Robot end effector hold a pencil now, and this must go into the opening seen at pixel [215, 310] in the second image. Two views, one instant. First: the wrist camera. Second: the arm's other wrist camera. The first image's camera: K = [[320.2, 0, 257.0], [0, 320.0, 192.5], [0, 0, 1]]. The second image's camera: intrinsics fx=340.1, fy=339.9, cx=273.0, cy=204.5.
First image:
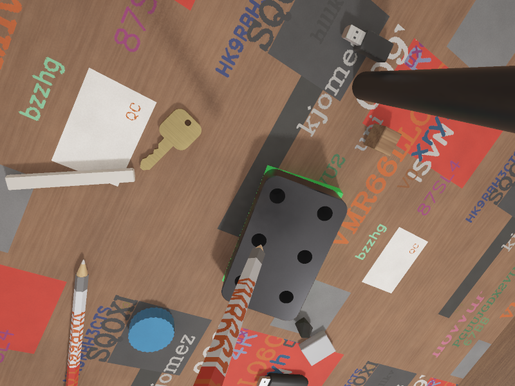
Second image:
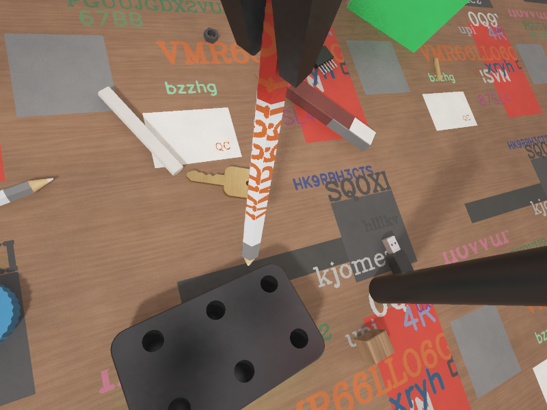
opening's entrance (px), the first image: (258, 240)
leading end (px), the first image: (260, 245)
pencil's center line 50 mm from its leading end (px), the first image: (241, 295)
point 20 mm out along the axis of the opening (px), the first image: (258, 253)
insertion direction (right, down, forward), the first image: [0.02, -0.26, 0.96]
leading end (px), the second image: (248, 265)
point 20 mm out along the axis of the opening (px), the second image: (219, 299)
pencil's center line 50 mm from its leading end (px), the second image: (257, 196)
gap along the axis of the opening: 41 mm
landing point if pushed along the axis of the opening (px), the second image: (236, 292)
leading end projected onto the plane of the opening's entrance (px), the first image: (261, 219)
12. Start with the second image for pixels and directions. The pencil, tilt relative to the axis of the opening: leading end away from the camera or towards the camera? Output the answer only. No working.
towards
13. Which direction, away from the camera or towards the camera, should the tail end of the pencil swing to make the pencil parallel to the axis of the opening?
towards
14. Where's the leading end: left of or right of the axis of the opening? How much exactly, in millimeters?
right, 7 mm
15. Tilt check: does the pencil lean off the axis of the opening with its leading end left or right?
right
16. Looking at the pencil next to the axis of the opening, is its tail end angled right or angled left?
left
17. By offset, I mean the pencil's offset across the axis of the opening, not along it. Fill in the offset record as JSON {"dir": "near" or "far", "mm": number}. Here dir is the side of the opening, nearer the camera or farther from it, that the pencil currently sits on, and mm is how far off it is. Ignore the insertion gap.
{"dir": "far", "mm": 13}
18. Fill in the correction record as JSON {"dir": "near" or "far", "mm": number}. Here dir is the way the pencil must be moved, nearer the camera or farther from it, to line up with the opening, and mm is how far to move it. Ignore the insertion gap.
{"dir": "near", "mm": 13}
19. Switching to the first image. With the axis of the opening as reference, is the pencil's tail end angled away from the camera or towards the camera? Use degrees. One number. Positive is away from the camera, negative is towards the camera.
-1
